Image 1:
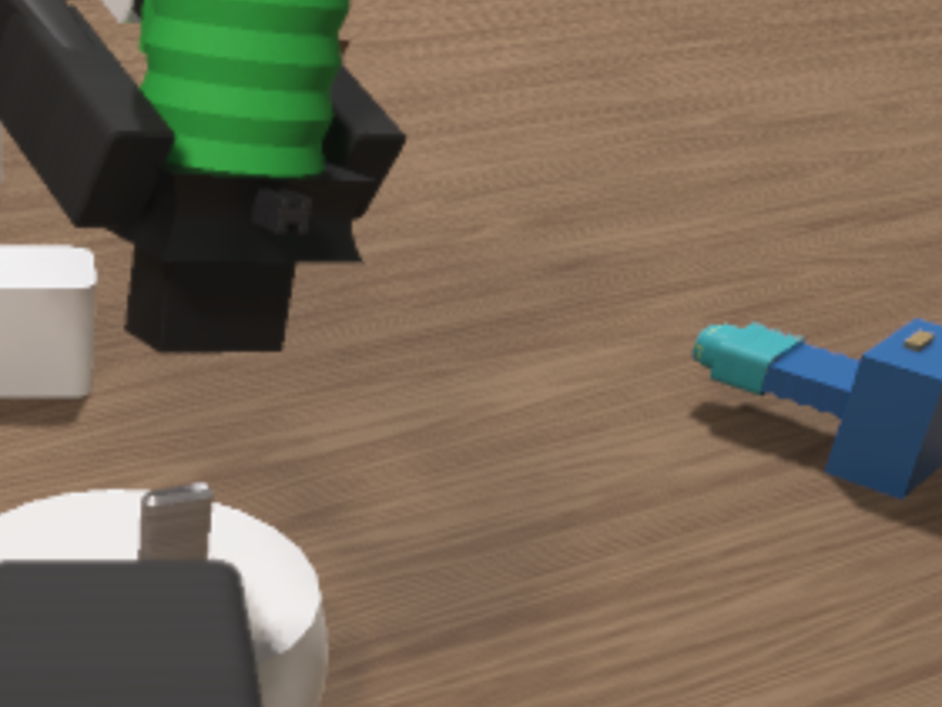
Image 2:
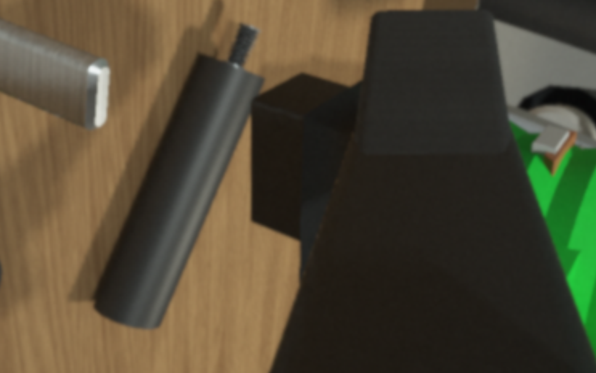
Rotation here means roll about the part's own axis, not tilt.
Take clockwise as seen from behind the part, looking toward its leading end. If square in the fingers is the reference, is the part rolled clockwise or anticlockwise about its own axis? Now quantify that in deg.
clockwise, 12 deg
